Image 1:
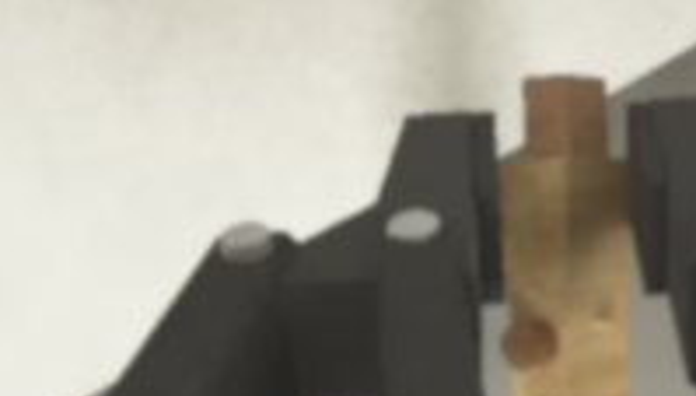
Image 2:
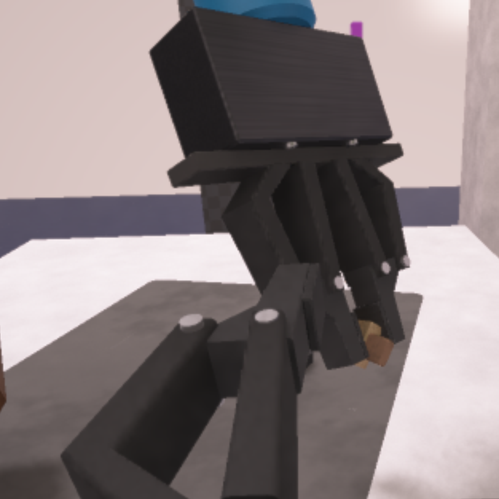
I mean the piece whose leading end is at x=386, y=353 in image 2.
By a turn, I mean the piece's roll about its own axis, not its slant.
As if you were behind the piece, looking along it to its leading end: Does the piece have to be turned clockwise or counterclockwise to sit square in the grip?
clockwise
